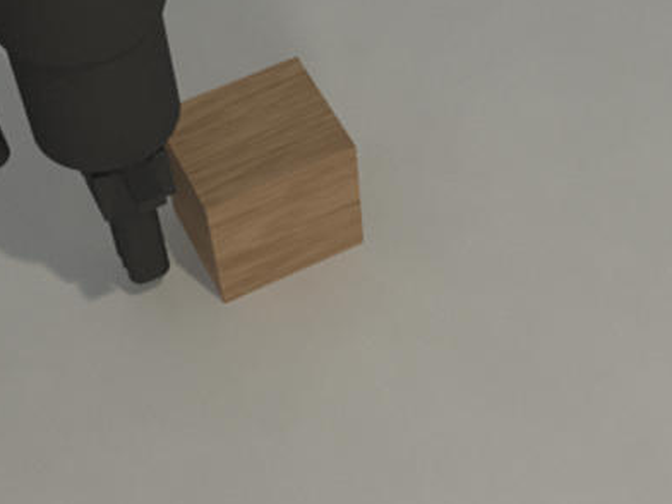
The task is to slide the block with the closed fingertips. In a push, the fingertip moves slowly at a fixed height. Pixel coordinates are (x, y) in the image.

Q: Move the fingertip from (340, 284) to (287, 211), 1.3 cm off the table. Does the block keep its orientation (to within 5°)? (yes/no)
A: no
